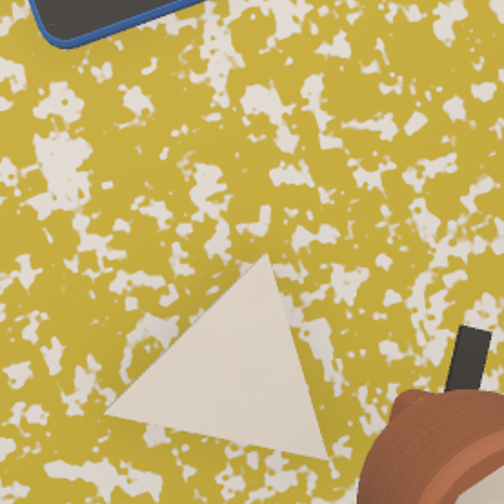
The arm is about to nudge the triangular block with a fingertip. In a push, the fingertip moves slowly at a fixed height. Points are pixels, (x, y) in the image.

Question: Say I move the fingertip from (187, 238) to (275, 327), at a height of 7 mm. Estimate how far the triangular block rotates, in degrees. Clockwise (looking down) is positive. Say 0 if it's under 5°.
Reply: 31
